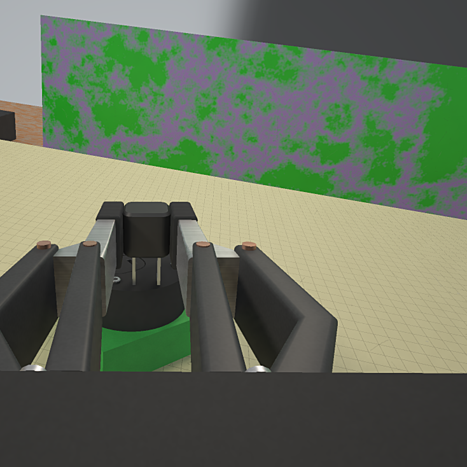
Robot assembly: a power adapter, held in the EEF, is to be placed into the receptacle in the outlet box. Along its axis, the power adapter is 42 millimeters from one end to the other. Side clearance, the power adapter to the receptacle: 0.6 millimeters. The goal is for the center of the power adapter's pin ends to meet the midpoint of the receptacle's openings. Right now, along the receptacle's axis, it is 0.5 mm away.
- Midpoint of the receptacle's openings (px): (122,263)
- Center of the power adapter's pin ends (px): (146,282)
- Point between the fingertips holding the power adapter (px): (146,225)
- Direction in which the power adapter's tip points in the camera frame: [0.00, 0.92, 0.39]
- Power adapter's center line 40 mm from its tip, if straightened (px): (148,209)

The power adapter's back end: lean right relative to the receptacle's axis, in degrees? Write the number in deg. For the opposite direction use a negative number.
-1

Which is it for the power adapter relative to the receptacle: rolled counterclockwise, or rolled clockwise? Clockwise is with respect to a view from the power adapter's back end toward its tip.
Clockwise

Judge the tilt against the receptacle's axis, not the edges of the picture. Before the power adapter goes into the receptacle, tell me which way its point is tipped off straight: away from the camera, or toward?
Away

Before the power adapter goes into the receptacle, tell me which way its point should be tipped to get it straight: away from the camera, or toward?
Toward

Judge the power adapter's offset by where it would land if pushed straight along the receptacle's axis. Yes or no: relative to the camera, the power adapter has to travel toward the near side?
No

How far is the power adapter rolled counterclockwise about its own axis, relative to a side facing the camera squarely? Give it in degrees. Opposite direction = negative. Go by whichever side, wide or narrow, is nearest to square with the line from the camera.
0

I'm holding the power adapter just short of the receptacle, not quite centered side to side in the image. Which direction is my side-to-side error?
Rightward.

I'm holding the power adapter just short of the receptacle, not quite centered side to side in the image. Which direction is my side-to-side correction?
Leftward.
